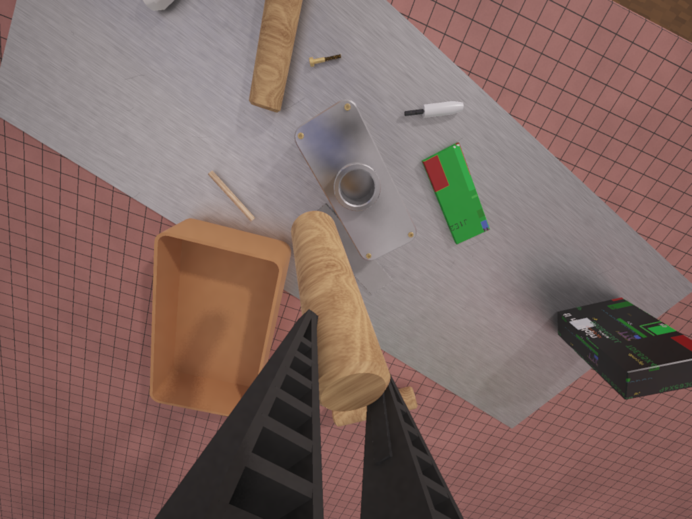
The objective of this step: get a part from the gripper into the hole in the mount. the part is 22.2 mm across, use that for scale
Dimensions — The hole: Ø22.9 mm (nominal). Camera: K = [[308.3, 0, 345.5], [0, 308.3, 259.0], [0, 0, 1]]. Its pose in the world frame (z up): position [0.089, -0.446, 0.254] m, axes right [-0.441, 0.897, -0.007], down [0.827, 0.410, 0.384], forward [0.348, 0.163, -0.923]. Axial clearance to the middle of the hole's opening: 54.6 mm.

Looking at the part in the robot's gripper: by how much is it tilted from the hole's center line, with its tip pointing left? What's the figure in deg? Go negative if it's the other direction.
+12.4
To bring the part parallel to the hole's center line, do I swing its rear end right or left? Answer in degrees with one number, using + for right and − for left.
-12.4
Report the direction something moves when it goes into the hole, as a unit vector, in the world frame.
[0.00, 0.00, -1.00]
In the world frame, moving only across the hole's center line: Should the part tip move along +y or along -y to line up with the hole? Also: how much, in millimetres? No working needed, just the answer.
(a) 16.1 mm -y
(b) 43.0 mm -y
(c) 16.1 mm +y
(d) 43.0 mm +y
c
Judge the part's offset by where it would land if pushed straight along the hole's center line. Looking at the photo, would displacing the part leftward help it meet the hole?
No
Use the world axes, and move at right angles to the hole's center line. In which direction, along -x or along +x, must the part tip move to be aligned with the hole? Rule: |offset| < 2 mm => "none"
-x
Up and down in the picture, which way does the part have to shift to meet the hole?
Up
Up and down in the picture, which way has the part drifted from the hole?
Down
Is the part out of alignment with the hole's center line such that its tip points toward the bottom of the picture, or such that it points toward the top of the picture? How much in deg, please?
13.6° up
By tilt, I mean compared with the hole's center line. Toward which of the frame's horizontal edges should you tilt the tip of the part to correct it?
Toward the bottom edge
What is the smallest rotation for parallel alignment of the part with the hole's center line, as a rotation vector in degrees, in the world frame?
[17, -7, 0]
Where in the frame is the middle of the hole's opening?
[357, 188]
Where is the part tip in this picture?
[313, 229]
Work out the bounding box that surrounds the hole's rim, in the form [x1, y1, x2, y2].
[339, 170, 374, 205]
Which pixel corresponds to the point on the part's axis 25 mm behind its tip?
[320, 257]
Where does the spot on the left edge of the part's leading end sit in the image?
[294, 231]
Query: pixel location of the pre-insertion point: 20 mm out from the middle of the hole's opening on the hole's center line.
[358, 193]
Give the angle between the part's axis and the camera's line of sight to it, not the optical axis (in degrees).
31.1
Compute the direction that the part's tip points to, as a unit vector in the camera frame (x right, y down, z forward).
[-0.21, -0.58, 0.79]
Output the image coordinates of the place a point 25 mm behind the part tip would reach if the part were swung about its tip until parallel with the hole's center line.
[307, 246]
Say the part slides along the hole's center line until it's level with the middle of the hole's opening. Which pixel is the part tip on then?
[321, 204]
